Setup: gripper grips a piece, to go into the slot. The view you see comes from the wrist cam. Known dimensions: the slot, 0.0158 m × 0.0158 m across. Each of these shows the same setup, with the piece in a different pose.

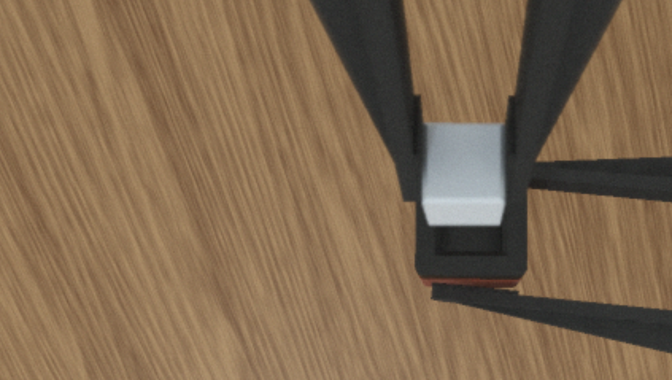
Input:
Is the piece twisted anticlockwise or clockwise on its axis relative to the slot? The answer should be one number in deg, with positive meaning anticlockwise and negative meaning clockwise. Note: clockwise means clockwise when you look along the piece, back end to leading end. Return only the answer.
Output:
0
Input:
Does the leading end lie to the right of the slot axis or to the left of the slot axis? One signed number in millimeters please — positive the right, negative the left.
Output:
-2
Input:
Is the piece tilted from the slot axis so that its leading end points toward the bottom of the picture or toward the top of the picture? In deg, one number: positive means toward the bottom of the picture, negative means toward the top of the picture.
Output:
0
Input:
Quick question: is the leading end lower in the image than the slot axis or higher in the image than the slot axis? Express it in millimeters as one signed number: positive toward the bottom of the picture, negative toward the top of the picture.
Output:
0
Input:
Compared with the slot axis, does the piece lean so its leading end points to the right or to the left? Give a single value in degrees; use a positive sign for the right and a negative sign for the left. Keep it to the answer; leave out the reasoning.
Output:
0
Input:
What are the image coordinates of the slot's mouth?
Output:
[471, 219]
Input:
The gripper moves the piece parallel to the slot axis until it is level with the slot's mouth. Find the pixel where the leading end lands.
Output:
[464, 218]
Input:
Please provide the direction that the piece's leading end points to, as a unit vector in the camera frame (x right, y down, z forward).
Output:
[0.01, 0.06, 1.00]

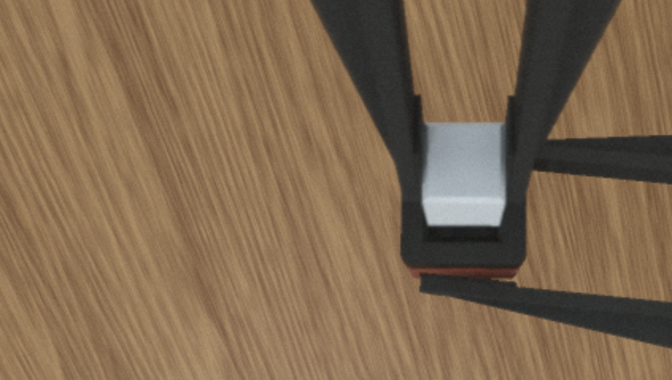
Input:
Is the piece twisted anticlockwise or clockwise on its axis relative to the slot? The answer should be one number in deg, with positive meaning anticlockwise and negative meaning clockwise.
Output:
0
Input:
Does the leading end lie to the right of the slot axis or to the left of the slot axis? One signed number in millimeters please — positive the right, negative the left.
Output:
0
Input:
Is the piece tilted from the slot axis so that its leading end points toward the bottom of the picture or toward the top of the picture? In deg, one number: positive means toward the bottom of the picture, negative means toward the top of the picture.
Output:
0
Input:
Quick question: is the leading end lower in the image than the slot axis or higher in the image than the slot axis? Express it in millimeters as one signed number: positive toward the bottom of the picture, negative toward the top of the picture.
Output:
0
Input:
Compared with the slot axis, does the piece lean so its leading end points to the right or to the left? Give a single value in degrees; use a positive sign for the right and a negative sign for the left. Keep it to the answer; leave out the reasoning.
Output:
0
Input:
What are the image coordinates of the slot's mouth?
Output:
[463, 201]
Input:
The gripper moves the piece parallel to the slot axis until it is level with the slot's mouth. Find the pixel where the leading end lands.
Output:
[463, 201]
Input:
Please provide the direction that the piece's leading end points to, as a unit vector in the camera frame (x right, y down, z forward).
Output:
[0.00, 0.07, 1.00]

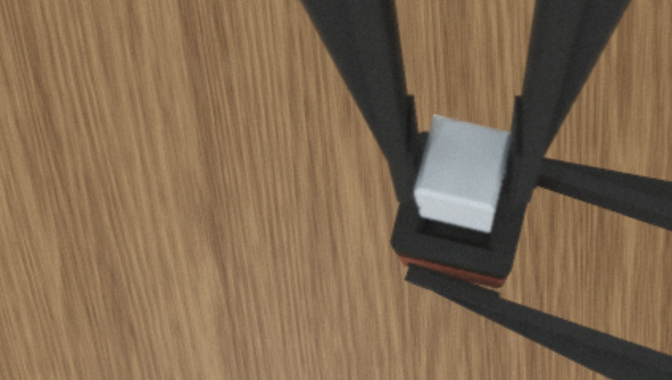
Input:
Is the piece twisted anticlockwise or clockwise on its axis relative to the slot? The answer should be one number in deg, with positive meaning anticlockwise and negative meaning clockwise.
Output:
0
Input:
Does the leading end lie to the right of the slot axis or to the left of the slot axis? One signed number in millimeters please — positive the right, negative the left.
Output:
0
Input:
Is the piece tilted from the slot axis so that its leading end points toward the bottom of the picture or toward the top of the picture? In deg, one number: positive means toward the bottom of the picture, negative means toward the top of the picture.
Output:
0
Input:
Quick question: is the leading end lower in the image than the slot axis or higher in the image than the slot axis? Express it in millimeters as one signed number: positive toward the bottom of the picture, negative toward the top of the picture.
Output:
0
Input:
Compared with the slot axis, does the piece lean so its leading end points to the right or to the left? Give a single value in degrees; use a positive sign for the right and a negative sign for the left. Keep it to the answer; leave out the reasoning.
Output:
0
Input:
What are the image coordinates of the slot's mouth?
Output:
[463, 202]
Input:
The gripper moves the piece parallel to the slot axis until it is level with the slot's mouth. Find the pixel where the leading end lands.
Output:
[463, 202]
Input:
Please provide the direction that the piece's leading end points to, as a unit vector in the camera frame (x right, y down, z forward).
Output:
[0.00, 0.07, 1.00]
